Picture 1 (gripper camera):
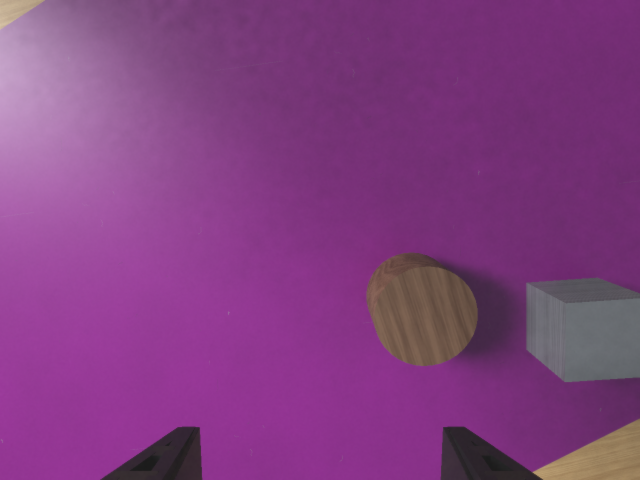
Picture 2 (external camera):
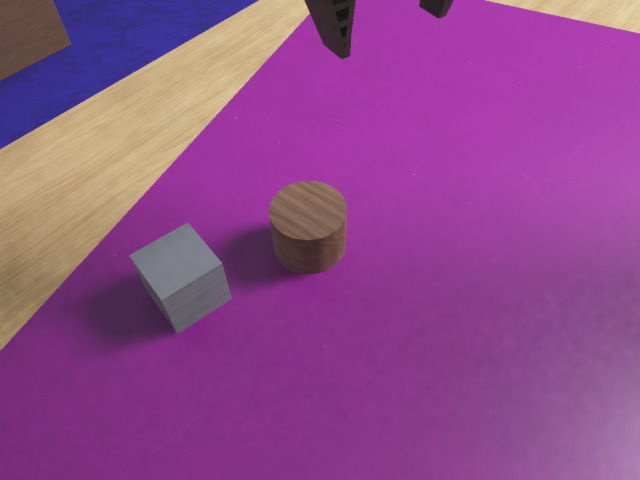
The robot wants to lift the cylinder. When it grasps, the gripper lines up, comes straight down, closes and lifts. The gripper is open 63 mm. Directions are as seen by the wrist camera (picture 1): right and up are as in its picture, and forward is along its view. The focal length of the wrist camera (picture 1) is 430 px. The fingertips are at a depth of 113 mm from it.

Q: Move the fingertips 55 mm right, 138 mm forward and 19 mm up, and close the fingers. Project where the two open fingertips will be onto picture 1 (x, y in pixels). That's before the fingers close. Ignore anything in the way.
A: (360, 305) and (468, 305)

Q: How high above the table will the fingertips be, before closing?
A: 20 mm

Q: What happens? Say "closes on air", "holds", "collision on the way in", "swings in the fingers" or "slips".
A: holds
